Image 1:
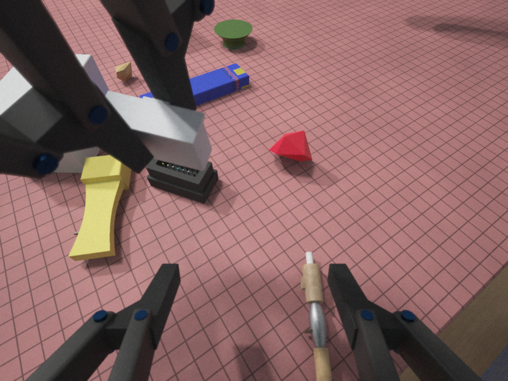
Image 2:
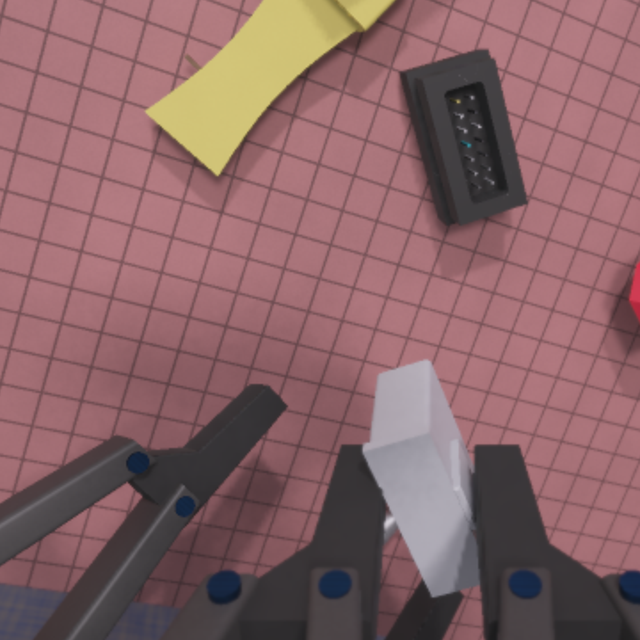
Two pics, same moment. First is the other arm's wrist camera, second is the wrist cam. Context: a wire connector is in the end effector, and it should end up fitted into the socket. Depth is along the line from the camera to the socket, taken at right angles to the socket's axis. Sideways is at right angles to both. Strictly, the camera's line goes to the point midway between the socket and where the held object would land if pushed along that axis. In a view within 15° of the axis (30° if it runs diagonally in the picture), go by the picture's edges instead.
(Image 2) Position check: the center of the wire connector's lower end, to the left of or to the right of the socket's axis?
Left
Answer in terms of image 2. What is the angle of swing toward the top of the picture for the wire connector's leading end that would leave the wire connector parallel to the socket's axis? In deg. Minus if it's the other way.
-9
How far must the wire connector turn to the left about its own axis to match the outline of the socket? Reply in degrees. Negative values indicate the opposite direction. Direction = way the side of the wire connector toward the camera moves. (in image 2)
-5
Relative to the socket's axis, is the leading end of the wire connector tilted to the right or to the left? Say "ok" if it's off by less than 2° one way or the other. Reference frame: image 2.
Right
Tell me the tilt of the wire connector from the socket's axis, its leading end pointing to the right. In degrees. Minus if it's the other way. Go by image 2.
13
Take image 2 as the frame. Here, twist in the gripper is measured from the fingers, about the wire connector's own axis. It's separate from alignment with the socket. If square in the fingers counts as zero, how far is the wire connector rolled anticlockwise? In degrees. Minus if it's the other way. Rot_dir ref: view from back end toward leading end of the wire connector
19
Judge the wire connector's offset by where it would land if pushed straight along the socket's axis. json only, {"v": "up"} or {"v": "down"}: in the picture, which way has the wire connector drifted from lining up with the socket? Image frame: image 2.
{"v": "down"}
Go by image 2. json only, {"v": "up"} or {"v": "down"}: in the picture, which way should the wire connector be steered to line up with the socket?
{"v": "up"}
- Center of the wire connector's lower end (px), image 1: (170, 150)
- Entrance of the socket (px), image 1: (178, 164)
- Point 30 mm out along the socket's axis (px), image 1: (168, 134)
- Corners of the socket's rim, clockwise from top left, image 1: (163, 153), (203, 165), (195, 177), (154, 164)
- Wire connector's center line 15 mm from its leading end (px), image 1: (157, 130)
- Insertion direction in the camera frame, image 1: [0.00, 0.56, 0.83]
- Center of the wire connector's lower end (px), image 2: (430, 432)
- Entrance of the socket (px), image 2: (477, 143)
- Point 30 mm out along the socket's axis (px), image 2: (512, 158)
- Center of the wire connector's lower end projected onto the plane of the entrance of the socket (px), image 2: (374, 311)
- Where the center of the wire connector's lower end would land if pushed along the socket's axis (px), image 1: (199, 229)
